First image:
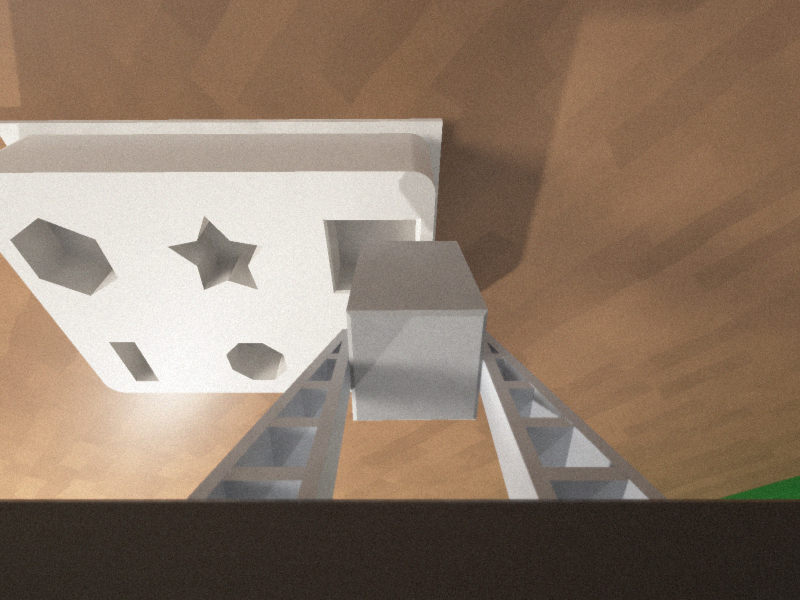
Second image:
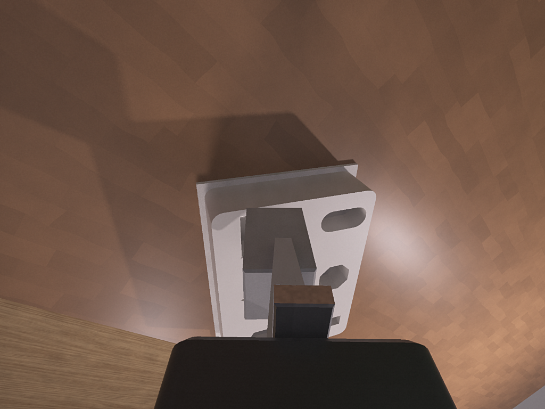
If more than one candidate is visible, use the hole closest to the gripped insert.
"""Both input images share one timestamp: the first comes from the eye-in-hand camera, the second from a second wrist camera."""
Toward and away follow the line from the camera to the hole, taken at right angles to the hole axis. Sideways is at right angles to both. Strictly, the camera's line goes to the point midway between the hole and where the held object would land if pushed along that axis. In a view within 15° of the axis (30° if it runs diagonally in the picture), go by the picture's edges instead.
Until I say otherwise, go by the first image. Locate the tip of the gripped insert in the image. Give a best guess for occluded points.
(408, 283)

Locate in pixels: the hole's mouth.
(374, 258)

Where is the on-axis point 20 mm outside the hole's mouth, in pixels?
(371, 290)

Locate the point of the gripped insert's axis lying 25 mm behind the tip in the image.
(411, 313)

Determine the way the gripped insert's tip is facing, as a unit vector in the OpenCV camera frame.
[-0.01, -0.45, 0.89]

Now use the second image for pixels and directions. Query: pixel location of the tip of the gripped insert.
(273, 229)

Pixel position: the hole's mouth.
(264, 234)

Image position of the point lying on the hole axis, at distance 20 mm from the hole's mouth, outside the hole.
(273, 251)

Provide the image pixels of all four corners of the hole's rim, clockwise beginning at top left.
(240, 217), (288, 210), (286, 248), (242, 257)

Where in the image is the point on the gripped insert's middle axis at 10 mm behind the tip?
(274, 238)

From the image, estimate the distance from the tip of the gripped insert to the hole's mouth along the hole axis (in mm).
14

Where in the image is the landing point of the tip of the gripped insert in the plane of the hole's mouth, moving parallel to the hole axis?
(267, 217)

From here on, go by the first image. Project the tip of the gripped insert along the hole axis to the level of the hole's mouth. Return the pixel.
(408, 261)

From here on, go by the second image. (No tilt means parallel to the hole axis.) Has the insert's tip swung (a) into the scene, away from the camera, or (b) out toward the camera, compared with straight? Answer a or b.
a

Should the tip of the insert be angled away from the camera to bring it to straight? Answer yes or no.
no

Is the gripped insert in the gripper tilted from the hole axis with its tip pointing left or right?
right

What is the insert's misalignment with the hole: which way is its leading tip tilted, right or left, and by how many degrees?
Right, 14 degrees

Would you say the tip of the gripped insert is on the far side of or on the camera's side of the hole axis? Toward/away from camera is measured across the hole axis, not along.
camera's side
